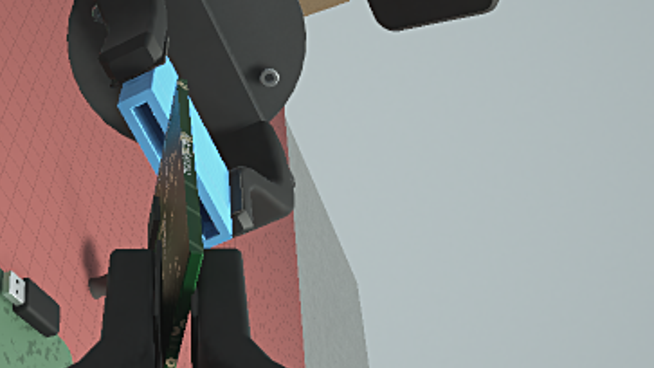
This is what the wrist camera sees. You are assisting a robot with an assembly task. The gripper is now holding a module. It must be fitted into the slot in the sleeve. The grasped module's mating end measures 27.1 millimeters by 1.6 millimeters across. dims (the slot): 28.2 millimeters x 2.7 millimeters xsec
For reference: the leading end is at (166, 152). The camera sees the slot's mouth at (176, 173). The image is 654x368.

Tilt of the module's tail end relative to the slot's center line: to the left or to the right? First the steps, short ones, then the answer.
Leading end at (166, 152)
30 mm back along its center line: (170, 254)
If it were straight, that would be at (157, 246)
The difference has a component of 13.7 px to the right
At about 7.4 px/mm, that's 13.7 / 7.4 = 1.9 mm
Its tail end leans asin(1.9 / 30) = 4° that way, so its leading end points to the left
Answer: right

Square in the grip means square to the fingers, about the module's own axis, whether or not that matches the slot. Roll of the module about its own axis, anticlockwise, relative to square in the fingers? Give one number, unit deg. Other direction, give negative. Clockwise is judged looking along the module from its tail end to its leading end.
-11

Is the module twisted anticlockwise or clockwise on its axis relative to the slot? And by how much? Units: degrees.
37° clockwise

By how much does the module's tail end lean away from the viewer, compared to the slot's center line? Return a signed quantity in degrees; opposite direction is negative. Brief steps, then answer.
If it were straight, the module would be seen about 25° from end-on
It's seen about 27° from end-on
Its tail end leans 27 - 25 = 2° away from the viewer, so its leading end points toward the viewer
Answer: 2

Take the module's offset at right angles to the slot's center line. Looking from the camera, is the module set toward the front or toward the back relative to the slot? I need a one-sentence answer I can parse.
It is set toward the front.

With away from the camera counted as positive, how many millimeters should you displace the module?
5.8 mm

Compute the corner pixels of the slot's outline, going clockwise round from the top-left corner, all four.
(131, 109), (146, 102), (218, 234), (205, 239)

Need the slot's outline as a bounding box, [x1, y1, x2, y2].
[131, 102, 218, 239]

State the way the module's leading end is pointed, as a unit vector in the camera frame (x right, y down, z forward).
[-0.06, -0.51, 0.86]

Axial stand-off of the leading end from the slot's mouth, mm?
4.3 mm

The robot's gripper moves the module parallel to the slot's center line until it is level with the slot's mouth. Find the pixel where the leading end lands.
(167, 142)

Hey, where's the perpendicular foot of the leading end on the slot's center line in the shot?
(175, 184)
